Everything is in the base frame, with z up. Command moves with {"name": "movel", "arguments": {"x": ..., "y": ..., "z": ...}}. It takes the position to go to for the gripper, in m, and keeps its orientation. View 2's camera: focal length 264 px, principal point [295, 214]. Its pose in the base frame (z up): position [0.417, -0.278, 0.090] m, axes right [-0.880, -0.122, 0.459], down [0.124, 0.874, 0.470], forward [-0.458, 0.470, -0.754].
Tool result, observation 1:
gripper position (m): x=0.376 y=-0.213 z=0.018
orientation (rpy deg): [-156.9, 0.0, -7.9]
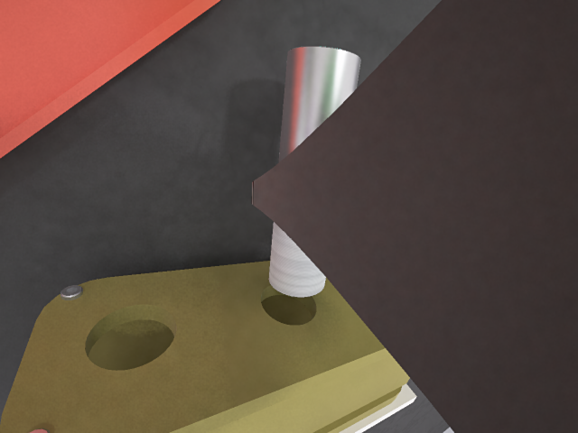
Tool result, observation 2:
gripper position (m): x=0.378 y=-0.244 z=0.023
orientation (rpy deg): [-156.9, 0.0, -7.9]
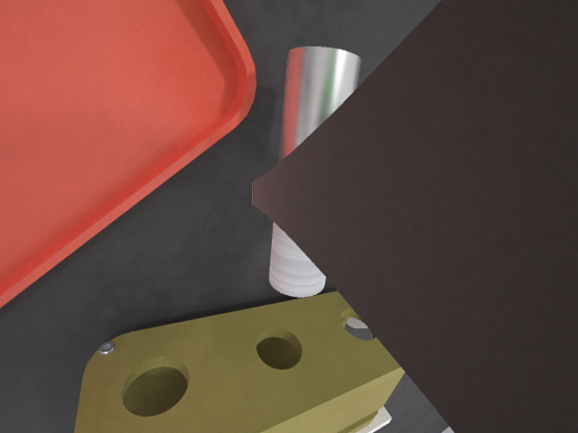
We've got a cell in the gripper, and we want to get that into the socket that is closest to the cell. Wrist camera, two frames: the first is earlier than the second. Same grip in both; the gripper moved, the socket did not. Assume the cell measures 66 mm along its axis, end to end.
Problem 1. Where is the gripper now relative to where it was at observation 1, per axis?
x=0.002 y=-0.031 z=0.005
